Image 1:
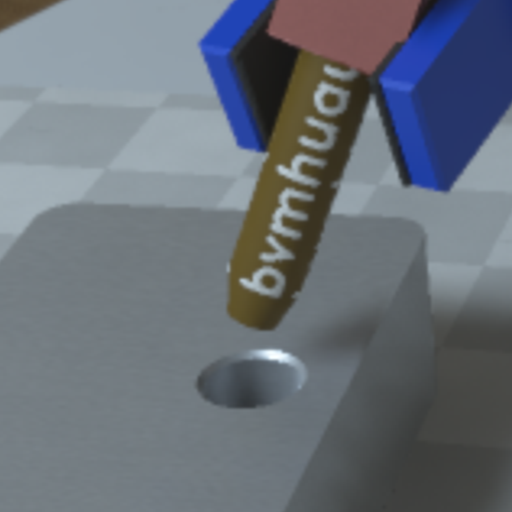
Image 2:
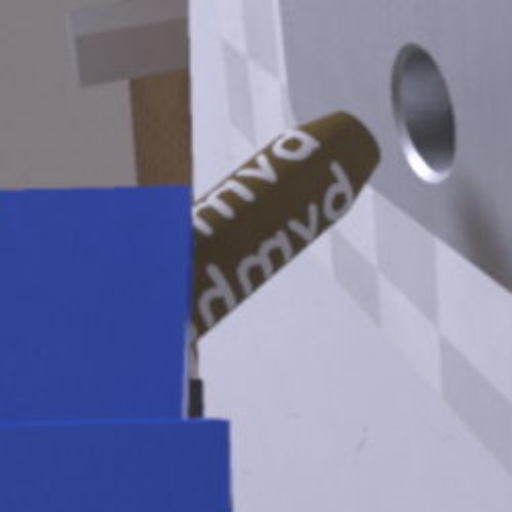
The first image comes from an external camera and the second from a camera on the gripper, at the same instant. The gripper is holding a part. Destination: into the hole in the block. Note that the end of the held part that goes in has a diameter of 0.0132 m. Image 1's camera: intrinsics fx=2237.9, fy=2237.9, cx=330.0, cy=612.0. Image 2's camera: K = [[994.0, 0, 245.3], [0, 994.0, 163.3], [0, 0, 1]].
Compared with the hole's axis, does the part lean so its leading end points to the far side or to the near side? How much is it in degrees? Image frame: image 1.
7 degrees to the near side

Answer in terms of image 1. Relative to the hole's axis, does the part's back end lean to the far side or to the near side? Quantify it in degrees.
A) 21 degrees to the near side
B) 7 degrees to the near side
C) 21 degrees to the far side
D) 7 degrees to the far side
D

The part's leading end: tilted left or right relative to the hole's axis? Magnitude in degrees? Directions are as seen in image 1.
25 degrees left

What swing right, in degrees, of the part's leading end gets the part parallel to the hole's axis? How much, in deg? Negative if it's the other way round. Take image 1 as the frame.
25

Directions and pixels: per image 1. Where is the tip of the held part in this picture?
[252, 318]

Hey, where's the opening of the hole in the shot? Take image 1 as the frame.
[251, 378]

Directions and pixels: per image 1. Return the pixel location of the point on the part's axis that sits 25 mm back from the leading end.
[298, 183]

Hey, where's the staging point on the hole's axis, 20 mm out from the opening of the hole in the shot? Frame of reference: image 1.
[237, 276]

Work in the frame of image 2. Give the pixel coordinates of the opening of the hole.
[421, 113]

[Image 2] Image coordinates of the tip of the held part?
[356, 138]

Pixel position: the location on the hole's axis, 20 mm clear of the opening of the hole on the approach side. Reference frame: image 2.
[283, 142]

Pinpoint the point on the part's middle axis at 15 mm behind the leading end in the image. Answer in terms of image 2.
[273, 206]

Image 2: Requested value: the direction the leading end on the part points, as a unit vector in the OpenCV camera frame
[0.74, -0.59, 0.33]

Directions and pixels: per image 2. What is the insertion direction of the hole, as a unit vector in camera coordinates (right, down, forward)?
[0.95, -0.20, 0.24]

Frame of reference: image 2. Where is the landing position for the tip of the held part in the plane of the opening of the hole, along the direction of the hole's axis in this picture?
[429, 122]

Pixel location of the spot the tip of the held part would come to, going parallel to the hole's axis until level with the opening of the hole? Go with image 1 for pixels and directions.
[259, 372]

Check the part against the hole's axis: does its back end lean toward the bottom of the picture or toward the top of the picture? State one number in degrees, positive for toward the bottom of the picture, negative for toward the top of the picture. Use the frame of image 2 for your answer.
25

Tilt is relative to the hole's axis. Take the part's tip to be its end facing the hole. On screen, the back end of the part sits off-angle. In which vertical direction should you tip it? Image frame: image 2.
Up
